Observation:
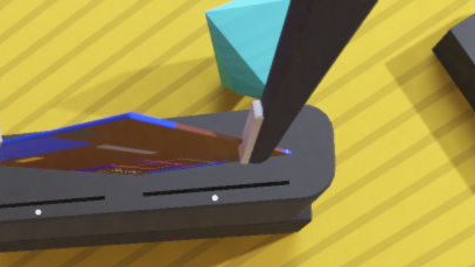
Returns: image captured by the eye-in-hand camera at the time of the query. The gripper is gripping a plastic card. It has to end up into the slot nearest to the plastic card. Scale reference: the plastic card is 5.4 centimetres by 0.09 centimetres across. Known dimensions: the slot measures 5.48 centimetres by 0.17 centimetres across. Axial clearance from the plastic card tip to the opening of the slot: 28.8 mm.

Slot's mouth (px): (214, 188)
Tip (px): (207, 164)
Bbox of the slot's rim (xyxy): [144, 180, 287, 196]
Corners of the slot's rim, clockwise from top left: (144, 192), (287, 180), (287, 184), (144, 196)
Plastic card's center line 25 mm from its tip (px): (169, 159)
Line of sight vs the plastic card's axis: 26°
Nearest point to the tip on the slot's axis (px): (219, 166)
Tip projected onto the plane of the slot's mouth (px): (204, 187)
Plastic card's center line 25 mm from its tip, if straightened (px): (210, 137)
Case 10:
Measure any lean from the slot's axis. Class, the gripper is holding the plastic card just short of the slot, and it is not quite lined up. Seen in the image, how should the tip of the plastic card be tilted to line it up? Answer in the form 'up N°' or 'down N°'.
down 11°
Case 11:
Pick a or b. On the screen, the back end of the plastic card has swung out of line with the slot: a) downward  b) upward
a
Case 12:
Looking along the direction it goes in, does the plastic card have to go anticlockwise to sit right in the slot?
Yes
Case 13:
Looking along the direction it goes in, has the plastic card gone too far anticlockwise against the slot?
No
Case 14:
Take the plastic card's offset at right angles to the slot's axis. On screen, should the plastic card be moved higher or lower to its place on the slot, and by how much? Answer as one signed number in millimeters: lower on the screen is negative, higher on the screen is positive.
-0.8 mm
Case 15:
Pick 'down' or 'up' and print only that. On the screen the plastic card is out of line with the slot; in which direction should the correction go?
down
